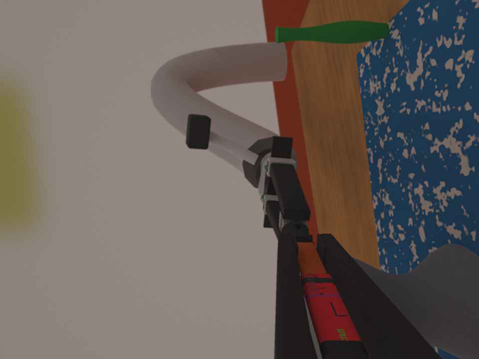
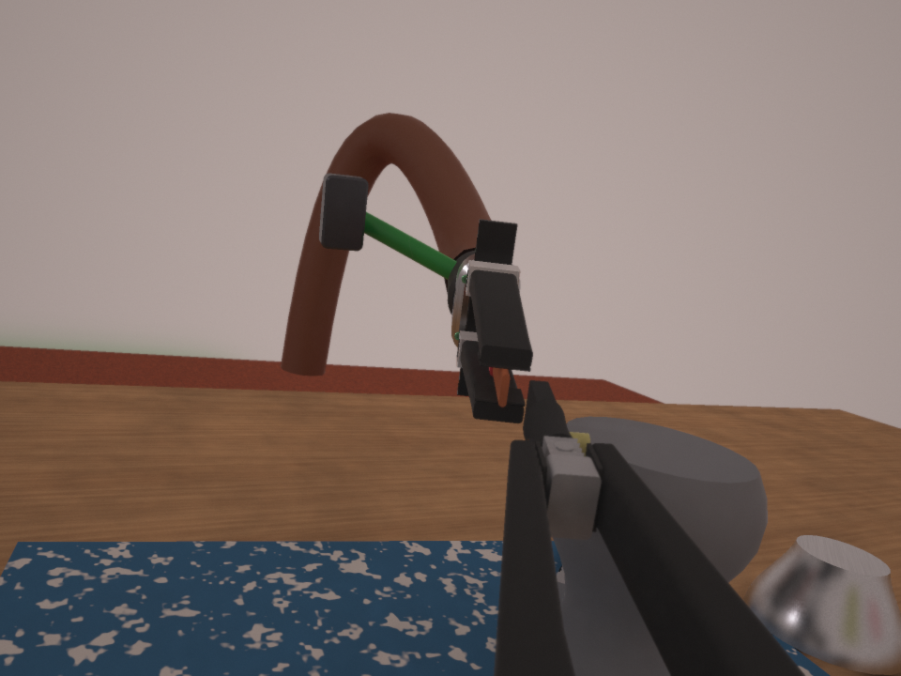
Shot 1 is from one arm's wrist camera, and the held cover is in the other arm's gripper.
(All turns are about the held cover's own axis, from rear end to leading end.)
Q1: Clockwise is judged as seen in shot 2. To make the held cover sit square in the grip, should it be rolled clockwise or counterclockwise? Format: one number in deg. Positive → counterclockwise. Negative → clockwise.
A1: 3
